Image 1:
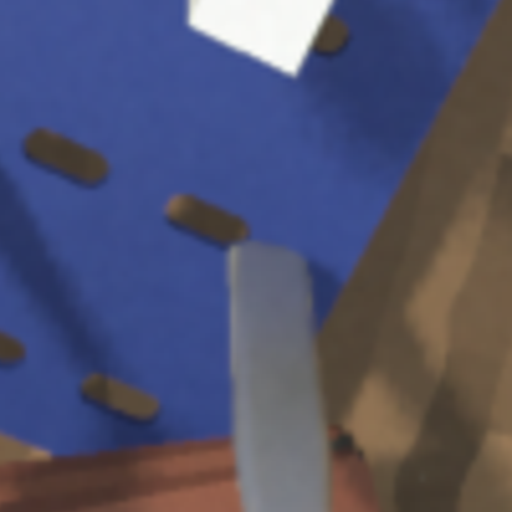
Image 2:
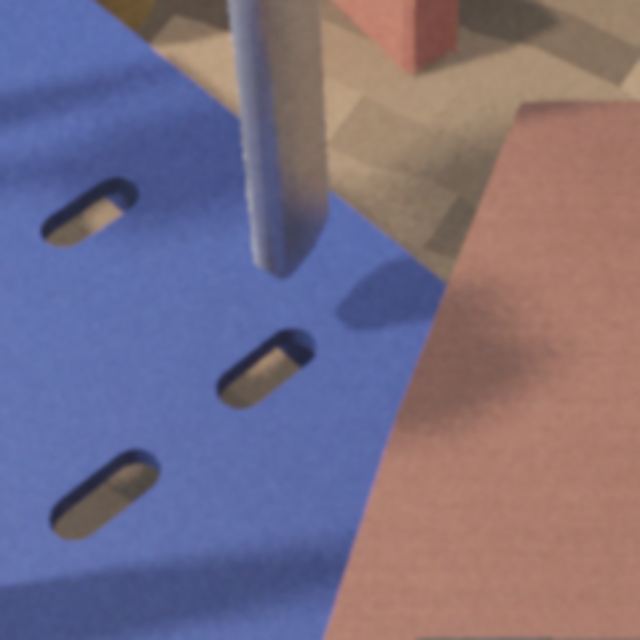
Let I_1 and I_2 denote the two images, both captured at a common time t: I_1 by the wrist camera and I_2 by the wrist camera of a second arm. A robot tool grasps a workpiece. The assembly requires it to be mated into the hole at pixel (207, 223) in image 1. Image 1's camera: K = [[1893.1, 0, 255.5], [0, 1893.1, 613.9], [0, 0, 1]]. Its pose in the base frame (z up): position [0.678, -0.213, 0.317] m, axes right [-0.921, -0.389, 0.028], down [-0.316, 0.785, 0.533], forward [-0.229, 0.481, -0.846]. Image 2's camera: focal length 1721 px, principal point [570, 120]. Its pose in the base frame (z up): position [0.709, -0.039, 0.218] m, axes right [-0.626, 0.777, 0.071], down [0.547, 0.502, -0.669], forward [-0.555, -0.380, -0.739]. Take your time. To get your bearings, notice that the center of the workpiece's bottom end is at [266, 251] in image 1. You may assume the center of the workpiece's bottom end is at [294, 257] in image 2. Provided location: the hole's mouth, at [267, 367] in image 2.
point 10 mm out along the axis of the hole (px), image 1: [208, 248]

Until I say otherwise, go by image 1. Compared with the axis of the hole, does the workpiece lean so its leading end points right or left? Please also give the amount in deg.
right, 0.2°
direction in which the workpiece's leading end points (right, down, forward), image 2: [-0.08, 0.67, 0.74]
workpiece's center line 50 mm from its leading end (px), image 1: [279, 411]

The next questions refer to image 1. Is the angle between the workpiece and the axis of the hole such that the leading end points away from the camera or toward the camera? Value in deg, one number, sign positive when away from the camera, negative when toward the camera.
-0.3
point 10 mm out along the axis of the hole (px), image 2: [261, 314]
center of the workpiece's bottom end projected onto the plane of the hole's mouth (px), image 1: [264, 225]
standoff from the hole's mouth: 10.1 mm

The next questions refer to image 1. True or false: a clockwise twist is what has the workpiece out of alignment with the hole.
False
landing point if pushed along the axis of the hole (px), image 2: [298, 311]
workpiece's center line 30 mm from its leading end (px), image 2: [280, 68]
